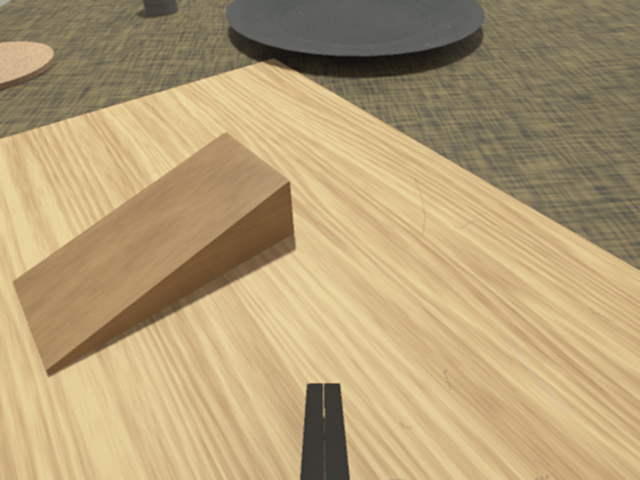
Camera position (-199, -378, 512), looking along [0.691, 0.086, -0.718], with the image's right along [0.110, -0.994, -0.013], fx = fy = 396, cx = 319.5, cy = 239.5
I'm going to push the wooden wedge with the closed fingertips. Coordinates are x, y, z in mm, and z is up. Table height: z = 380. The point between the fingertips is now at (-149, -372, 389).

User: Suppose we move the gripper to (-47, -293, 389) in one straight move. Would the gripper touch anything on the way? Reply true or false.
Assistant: true

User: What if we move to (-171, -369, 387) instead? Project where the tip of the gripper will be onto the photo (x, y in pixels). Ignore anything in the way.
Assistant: (303, 477)
